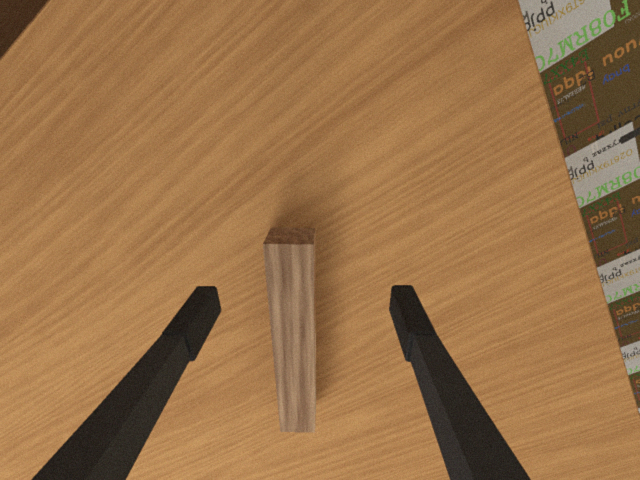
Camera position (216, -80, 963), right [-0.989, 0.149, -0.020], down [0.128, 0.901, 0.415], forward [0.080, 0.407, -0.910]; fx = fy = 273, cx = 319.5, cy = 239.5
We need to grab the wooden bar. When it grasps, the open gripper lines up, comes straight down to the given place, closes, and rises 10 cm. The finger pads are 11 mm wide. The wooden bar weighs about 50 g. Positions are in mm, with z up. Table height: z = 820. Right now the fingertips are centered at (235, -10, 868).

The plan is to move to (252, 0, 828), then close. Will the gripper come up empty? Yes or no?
No

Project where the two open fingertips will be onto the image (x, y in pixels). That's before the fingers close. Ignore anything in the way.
(221, 275) and (346, 274)
